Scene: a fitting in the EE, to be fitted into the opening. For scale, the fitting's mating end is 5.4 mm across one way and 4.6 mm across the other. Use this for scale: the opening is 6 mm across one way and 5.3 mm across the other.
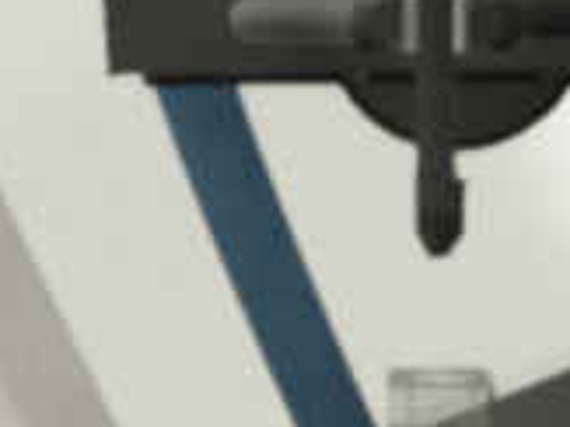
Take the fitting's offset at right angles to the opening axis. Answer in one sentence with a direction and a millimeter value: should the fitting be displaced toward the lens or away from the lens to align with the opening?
It should be displaced 13.6 mm toward the lens.
